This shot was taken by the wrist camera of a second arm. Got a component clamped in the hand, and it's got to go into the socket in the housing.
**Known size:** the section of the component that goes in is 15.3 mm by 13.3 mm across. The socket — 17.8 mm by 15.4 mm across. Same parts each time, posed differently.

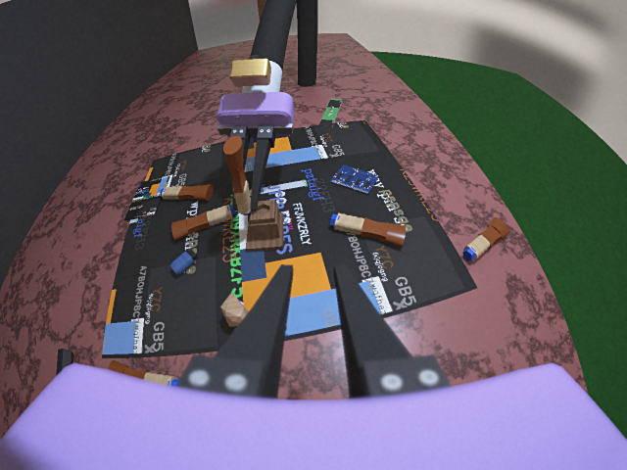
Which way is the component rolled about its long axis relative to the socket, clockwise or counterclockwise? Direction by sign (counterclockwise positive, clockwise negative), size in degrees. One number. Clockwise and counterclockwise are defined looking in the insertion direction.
-2

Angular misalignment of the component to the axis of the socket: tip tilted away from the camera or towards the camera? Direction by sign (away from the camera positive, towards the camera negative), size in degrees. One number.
3
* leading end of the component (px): (245, 210)
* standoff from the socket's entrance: 0.7 mm

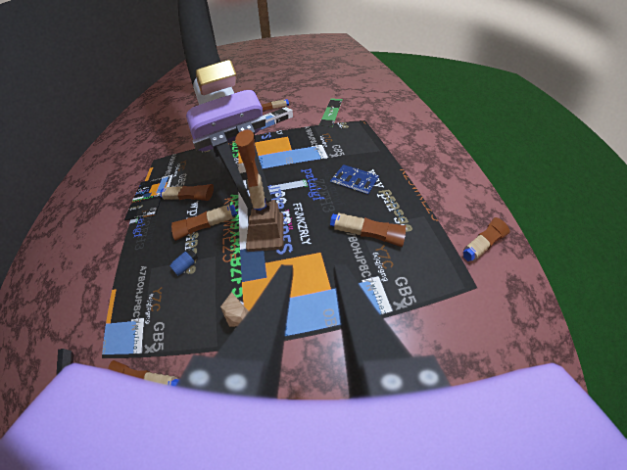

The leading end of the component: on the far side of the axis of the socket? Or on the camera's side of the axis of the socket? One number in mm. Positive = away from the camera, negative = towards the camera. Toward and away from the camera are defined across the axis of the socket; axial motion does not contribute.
2.7

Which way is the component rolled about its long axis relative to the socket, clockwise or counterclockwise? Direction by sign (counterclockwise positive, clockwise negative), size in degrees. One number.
4
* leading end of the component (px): (259, 205)
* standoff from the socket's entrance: 3.7 mm

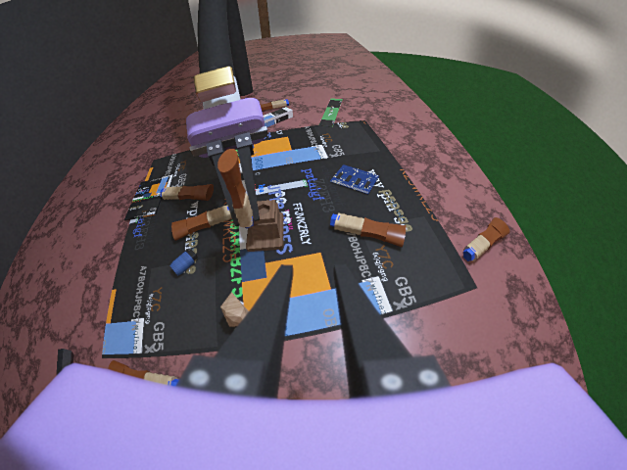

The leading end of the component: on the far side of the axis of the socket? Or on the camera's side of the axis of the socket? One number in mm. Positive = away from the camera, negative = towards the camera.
-14.3

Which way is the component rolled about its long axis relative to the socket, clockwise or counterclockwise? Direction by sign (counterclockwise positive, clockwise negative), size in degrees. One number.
-2

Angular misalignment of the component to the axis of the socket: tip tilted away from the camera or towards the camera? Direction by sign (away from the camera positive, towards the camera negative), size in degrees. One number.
5
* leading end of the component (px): (247, 223)
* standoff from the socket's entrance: 0.8 mm

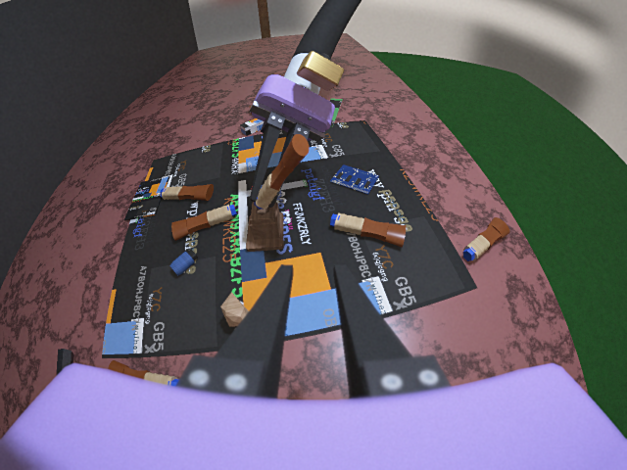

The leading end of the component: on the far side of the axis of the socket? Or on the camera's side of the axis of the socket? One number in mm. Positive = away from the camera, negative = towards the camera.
-5.9

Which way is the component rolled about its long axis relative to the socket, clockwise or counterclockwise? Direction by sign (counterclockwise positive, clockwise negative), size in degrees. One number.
-2

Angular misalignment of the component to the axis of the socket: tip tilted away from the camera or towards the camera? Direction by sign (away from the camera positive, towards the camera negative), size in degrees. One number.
14
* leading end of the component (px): (260, 204)
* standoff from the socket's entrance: 14.1 mm

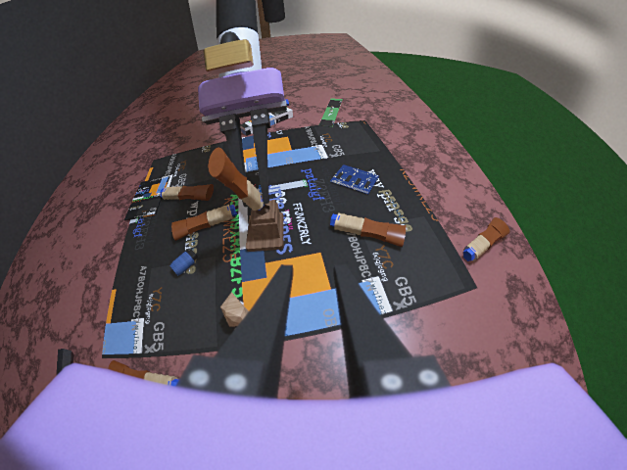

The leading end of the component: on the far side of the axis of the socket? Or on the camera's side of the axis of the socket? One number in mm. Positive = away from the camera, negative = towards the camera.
1.7

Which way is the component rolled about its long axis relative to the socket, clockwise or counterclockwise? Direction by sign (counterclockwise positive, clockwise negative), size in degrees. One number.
4

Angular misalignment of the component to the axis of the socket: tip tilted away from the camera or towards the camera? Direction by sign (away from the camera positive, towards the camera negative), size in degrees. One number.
16
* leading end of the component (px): (259, 204)
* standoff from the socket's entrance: 7.4 mm

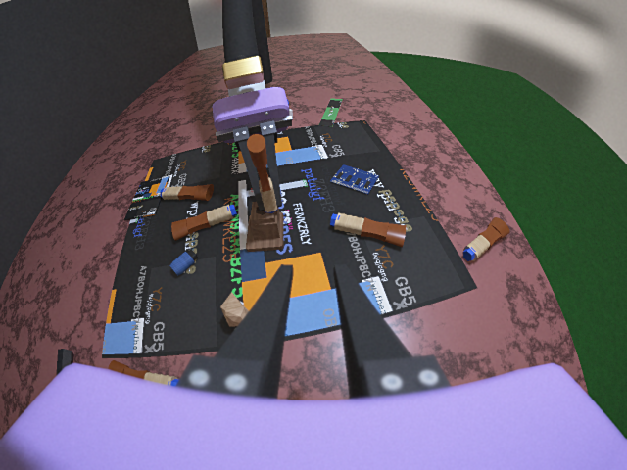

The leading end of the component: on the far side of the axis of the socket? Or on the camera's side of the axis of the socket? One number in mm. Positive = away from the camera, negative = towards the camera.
-2.7

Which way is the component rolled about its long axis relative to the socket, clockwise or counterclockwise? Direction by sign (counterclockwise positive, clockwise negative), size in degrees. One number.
11

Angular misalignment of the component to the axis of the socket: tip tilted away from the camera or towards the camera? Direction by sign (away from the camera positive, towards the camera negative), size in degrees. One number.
2
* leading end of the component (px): (271, 208)
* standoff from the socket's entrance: 0.5 mm

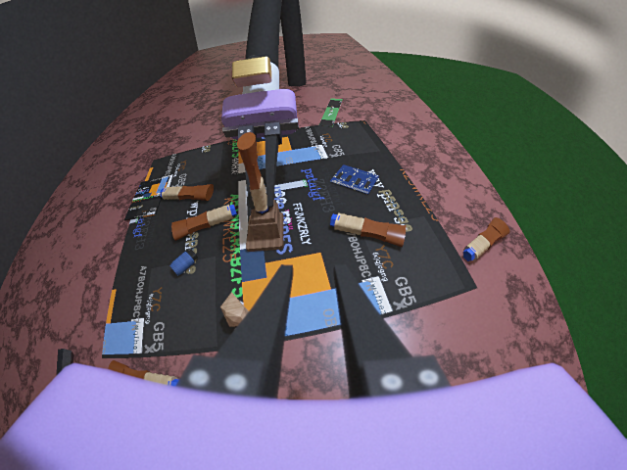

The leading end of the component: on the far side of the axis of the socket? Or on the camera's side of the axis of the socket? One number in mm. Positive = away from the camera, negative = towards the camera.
0.0

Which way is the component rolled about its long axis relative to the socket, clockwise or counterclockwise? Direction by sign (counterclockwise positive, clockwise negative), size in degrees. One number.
0

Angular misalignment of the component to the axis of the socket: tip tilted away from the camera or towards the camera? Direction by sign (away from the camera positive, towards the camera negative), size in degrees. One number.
0
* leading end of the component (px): (262, 208)
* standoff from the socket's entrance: 1.4 mm
